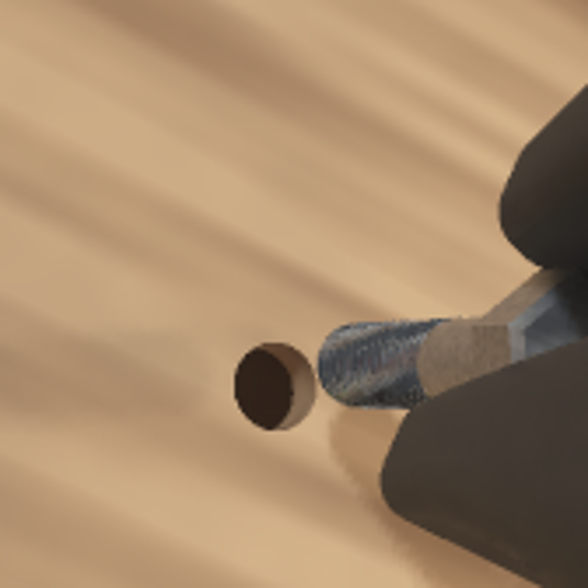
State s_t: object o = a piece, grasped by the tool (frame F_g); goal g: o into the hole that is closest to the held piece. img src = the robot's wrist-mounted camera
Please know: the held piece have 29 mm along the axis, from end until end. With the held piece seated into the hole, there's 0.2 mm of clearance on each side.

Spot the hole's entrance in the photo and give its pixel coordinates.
(275, 386)
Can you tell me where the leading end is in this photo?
(354, 365)
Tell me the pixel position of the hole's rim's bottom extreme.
(284, 430)
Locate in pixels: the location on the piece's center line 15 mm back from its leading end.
(461, 364)
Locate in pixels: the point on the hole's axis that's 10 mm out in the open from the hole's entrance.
(341, 373)
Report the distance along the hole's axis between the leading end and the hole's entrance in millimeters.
6.8 mm
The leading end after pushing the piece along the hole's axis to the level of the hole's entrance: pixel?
(309, 375)
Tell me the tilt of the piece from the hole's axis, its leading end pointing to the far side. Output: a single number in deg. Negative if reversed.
+3
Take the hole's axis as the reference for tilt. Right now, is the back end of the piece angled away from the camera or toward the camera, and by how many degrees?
Toward the camera, 3 degrees
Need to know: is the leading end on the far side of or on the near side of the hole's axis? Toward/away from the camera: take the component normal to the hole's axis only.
Far side
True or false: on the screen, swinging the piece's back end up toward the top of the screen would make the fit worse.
False
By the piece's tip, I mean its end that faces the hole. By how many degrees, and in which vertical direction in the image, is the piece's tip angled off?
4° up
